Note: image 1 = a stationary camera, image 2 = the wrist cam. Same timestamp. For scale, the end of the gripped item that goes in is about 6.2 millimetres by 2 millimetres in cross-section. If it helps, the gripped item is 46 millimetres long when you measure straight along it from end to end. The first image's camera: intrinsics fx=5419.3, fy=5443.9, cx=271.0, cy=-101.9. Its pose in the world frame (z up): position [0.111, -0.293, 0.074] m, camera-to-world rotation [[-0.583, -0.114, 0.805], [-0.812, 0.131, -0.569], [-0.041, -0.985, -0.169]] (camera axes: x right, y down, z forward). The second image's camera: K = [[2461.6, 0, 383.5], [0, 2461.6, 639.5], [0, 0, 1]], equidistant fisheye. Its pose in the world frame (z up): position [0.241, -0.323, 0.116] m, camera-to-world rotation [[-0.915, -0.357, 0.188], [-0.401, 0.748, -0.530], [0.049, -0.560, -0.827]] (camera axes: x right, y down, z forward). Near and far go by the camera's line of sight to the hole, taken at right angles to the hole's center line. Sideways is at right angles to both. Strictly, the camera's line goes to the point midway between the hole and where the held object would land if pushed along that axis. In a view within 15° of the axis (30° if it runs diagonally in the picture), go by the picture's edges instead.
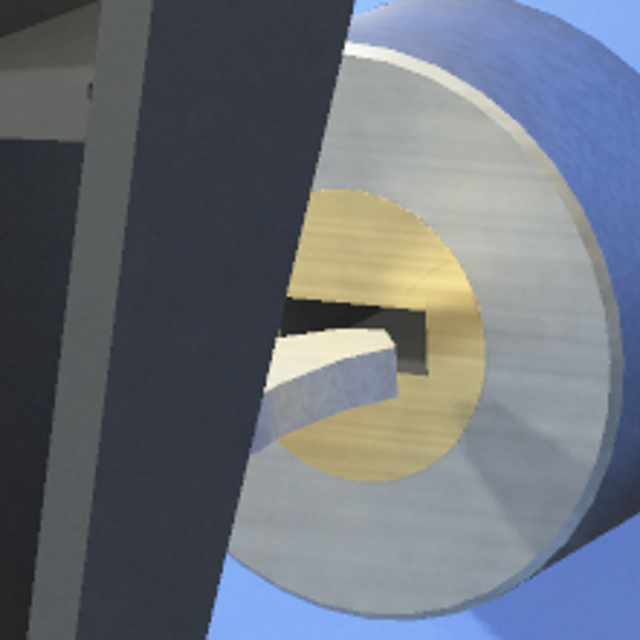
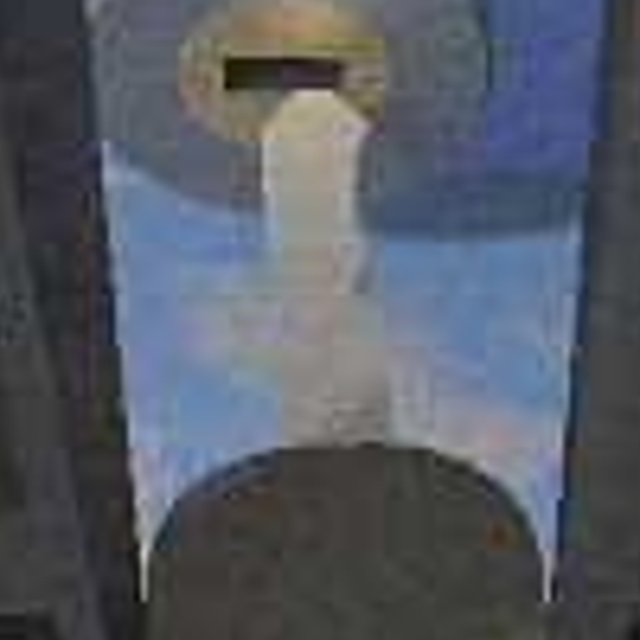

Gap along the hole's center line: 2.3 mm

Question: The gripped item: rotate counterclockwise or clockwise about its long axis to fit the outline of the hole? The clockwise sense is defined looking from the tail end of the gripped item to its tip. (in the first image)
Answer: Clockwise

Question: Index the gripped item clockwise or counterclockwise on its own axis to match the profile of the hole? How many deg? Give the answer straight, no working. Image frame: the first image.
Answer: 2° clockwise

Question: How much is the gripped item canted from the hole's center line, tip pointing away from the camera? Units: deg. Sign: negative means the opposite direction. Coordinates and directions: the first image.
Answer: 3

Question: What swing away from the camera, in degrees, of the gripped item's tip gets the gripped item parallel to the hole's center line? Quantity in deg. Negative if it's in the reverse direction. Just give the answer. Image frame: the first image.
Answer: -3
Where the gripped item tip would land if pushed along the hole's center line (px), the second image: (315, 76)
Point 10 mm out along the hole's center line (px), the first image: (229, 396)
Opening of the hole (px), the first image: (353, 335)
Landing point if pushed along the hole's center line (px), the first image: (392, 340)

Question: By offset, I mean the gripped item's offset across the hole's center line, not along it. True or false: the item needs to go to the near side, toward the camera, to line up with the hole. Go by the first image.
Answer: False

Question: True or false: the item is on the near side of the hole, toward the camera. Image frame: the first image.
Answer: True
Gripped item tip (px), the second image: (315, 103)
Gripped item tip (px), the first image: (365, 354)
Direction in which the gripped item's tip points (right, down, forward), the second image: [-0.06, -0.80, 0.60]
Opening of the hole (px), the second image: (283, 75)
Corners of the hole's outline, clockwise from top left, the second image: (223, 57), (344, 59), (342, 93), (223, 91)
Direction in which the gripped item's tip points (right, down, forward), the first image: [0.46, -0.12, 0.88]
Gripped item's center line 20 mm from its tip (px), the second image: (330, 358)
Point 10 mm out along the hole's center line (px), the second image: (281, 199)
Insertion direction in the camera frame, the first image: [0.50, -0.17, 0.85]
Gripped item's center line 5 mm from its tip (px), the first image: (308, 378)
